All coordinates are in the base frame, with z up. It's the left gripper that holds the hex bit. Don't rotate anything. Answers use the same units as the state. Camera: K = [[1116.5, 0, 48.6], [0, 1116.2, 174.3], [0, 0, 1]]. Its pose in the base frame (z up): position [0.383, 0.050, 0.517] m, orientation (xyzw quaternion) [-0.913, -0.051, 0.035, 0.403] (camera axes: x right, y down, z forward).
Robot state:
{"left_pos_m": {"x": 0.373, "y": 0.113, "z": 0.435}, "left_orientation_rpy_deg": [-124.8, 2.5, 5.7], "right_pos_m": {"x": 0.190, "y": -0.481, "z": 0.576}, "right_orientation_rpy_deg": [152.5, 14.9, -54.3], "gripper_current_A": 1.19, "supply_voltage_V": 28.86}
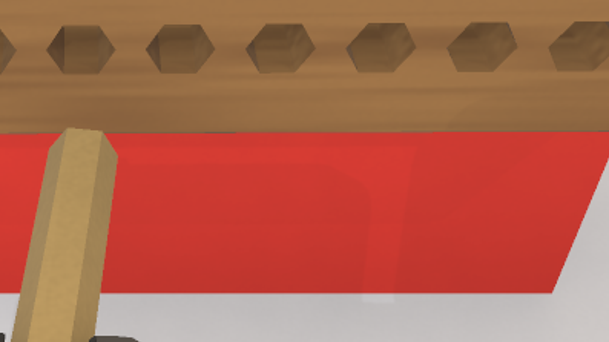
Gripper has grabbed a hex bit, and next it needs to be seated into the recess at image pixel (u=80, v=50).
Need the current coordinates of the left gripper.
{"x": 0.373, "y": 0.113, "z": 0.435}
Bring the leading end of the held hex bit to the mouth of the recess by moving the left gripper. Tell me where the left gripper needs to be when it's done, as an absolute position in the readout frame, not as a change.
{"x": 0.372, "y": 0.122, "z": 0.441}
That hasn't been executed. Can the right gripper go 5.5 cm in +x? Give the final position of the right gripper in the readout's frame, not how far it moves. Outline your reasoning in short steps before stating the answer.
Now at {"x": 0.190, "y": -0.481, "z": 0.576}
Move by {"x": 0.055, "y": 0.000, "z": 0.000}
x: 0.190 + 0.055 = 0.245
y: -0.481 + 0.000 = -0.481
z: 0.576 + 0.000 = 0.576
Answer: {"x": 0.245, "y": -0.481, "z": 0.576}
